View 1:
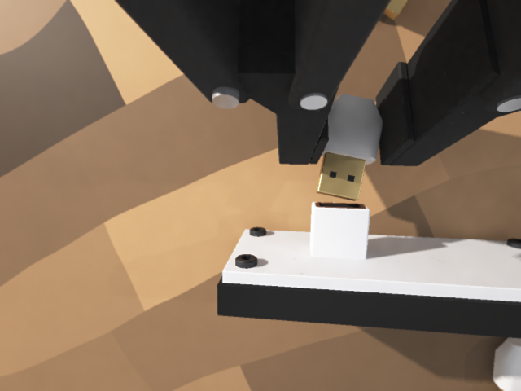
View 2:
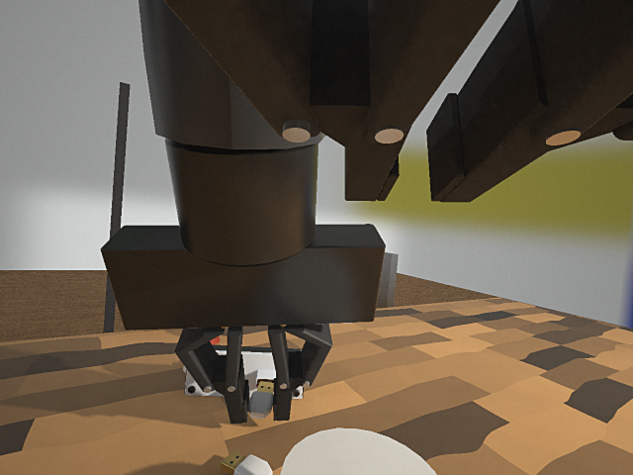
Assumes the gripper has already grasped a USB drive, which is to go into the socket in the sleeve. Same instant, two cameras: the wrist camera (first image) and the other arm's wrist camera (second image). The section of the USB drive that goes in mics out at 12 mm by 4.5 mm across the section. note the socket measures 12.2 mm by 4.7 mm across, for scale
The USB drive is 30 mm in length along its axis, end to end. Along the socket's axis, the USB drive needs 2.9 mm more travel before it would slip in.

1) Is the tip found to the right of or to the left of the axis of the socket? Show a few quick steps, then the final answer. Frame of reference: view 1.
Tip at (336, 196), socket at (339, 205)
Gap along the axis ≈ 2.9 mm
Pushed straight in, it lands at (336, 205)
Its miss has a component of 3.7 px to the left
Scale that way ≈ 3.45 px/mm
Offset = 3.7 / 3.45 = 1.1 mm
Final answer: Left
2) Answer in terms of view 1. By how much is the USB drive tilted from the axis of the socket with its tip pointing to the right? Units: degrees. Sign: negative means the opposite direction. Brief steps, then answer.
Tip at (336, 196)
30 mm back along its center line: (355, 100)
If it were straight, that would be at (343, 90)
The difference has a component of 13.8 px to the right
At about 3.57 px/mm, that's 13.8 / 3.57 = 3.9 mm
Its tail end leans asin(3.9 / 30) = 7° that way, so its tip points to the left
Final answer: -7
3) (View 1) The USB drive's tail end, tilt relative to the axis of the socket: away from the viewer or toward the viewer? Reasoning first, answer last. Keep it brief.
If it were straight, the USB drive would be seen about 79° from end-on
It's seen about 98° from end-on
Its tail end leans 98 - 79 = 19° away from the viewer, so its tip points toward the viewer
Final answer: Away
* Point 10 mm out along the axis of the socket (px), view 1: (341, 172)
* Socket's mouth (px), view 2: (265, 383)
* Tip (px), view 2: (267, 384)
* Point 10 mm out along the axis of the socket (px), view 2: (265, 389)
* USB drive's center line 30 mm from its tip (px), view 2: (257, 415)
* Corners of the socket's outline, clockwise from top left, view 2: (258, 380), (273, 380), (273, 386), (258, 386)
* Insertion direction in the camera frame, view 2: [-0.10, -0.04, 0.99]
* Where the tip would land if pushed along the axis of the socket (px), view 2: (267, 382)
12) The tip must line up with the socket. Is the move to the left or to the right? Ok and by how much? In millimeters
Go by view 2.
Left, 1.2 mm
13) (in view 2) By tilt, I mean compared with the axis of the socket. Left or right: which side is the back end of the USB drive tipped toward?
Left
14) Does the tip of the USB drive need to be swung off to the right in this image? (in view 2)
No.
